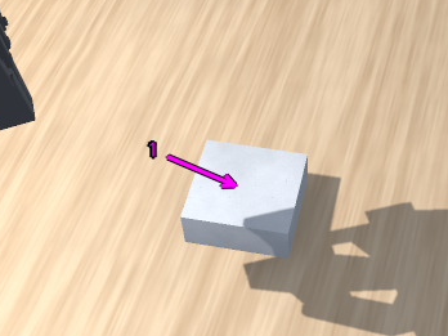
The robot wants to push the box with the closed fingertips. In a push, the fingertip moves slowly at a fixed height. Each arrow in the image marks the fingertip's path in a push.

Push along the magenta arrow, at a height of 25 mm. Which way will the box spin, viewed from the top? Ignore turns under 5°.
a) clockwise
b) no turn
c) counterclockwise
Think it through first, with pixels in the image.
The push goes from (168, 157) to (234, 185).
In the image, it goes mostly right.
The center of mass is at (246, 197). Projected to the push's height, it's at (246, 188).
The push's line passes through the center of mass.
Pushing right, through the center of mass, slides it with almost no turn.
Answer: b
